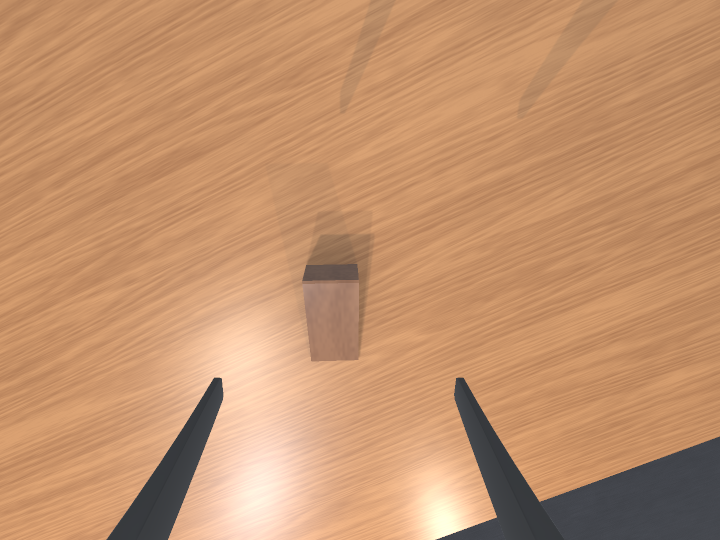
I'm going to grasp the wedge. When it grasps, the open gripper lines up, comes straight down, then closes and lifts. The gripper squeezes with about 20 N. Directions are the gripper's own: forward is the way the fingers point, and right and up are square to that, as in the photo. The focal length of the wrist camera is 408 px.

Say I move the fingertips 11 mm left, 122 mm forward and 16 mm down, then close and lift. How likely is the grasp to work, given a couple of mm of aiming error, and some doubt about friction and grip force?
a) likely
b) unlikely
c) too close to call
a

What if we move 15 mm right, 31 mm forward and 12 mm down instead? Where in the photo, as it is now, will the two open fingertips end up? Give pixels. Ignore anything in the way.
(276, 367) and (467, 367)

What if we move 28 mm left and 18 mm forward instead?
(166, 360) and (379, 360)

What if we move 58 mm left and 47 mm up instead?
(36, 269) and (305, 272)

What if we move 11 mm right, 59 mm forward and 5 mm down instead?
(275, 326) and (445, 327)
